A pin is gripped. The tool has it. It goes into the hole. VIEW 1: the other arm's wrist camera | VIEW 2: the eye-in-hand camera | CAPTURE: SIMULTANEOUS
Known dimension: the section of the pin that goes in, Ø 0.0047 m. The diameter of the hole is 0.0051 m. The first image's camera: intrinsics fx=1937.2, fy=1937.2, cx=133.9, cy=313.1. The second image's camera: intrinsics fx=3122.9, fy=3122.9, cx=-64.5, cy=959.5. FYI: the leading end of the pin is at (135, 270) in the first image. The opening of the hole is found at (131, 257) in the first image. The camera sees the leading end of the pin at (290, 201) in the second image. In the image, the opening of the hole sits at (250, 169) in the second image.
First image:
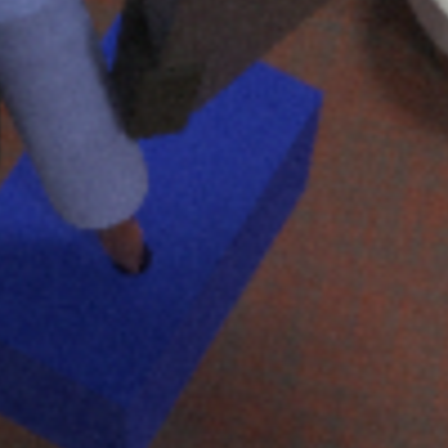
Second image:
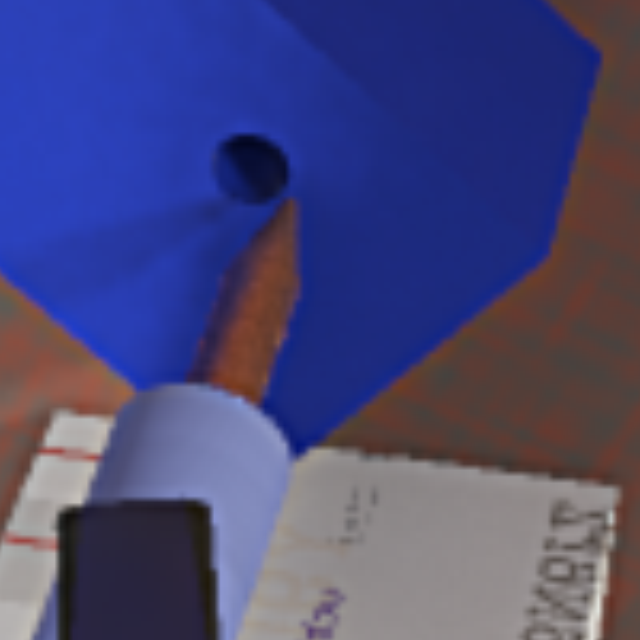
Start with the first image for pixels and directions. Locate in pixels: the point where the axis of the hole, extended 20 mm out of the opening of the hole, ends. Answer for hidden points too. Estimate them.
(133, 176)

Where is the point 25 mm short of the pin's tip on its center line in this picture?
(91, 167)

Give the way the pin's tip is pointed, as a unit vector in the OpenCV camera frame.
[0.19, 0.42, 0.89]

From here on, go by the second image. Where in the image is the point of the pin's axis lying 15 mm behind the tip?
(229, 373)

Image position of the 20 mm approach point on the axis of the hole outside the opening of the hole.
(178, 348)

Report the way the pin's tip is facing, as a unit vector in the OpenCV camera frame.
[0.30, -0.81, 0.50]

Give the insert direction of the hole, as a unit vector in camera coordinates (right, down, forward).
[0.28, -0.70, 0.66]

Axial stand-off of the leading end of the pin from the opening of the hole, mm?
3.0 mm

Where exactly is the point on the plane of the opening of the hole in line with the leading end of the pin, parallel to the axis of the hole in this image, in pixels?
(300, 176)

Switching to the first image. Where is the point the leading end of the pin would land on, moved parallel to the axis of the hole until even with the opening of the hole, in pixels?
(135, 281)

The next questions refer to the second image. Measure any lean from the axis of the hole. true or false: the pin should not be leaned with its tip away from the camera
false

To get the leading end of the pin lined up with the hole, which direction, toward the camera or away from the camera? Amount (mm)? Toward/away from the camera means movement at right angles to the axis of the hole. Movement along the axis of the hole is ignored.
0.8 mm away

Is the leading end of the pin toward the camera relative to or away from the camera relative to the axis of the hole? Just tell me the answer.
Toward
